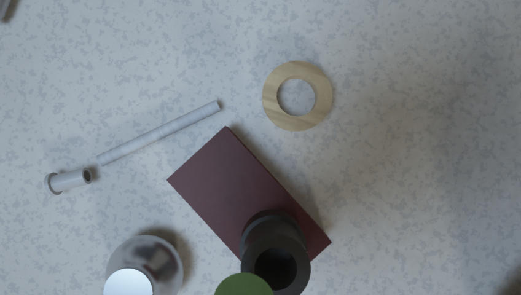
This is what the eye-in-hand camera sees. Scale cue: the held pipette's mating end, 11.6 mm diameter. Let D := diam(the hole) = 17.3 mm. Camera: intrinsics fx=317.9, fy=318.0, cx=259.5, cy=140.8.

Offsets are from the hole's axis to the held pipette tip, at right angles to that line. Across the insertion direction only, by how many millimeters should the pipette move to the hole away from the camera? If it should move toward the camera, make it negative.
-2 mm
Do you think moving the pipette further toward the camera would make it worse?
No
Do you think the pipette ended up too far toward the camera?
No
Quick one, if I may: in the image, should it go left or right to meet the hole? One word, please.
right
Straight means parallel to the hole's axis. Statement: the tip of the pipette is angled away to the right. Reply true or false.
true
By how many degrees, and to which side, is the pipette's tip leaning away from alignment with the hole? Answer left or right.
2 degrees, right
